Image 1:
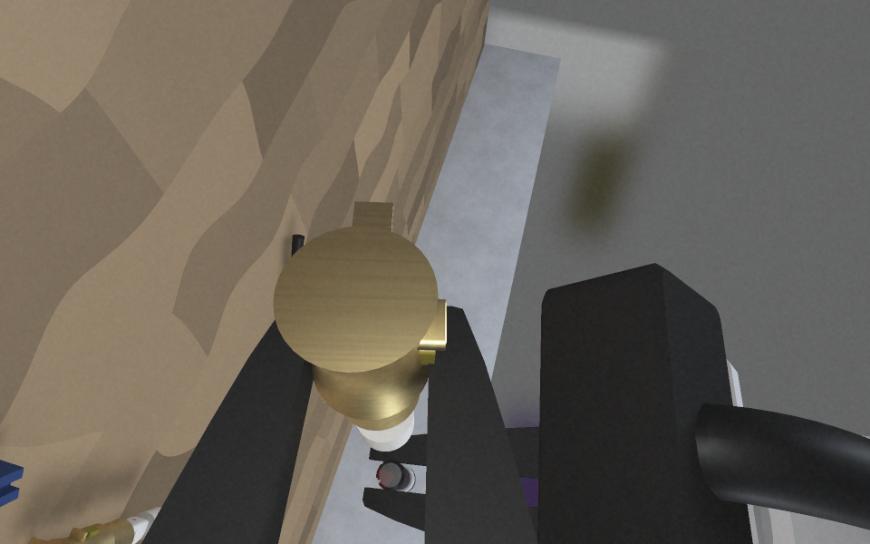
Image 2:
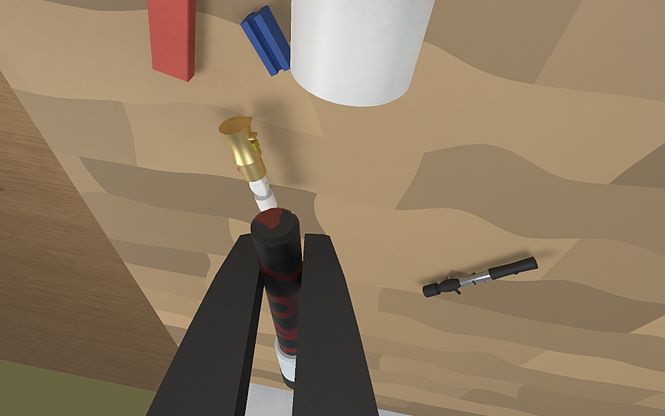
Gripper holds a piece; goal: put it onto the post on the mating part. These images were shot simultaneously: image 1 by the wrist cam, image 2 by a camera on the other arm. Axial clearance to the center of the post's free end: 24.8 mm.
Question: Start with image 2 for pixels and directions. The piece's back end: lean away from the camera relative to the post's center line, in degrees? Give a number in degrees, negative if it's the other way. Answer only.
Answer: -1.3

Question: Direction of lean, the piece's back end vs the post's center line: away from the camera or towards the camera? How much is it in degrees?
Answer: Towards, 1.3 degrees

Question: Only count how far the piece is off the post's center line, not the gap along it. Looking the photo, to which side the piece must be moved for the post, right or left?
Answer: Left

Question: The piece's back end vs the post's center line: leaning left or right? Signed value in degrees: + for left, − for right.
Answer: -4.9

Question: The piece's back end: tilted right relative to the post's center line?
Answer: Yes
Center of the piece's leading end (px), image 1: (386, 422)
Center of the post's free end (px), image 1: (390, 474)
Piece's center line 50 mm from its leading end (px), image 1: (368, 346)
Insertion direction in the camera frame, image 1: [-0.02, 0.42, 0.91]
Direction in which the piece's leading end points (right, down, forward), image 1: [-0.04, 0.49, 0.87]
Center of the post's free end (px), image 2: (274, 222)
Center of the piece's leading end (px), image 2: (350, 73)
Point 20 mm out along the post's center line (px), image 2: (256, 113)
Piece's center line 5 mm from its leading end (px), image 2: (357, 25)
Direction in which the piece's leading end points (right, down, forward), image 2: [-0.11, 0.64, 0.76]
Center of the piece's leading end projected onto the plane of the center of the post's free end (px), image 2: (341, 220)
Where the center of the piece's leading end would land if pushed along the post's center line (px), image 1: (393, 433)
